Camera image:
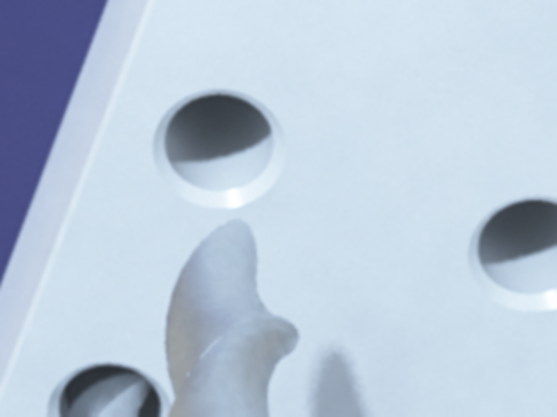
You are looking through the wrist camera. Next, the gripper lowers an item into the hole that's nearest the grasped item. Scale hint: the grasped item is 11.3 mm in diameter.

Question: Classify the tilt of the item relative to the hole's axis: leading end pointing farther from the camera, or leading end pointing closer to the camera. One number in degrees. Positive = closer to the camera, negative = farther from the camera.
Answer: -16

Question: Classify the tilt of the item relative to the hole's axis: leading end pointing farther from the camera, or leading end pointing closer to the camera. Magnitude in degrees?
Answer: Farther, 16°

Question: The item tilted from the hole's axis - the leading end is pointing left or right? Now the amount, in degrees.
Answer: 0°

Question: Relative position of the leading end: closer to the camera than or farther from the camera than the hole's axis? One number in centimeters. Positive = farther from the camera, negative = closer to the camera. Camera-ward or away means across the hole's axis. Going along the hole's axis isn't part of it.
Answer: 0.13

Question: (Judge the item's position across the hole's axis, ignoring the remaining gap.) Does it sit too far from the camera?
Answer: Yes.
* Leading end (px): (229, 277)
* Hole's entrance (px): (219, 149)
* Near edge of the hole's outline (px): (217, 99)
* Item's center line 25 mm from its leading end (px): (233, 380)
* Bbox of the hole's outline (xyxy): [164, 99, 274, 197]
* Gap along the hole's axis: 2.11 cm
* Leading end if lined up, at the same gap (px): (223, 265)
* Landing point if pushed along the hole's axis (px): (224, 160)
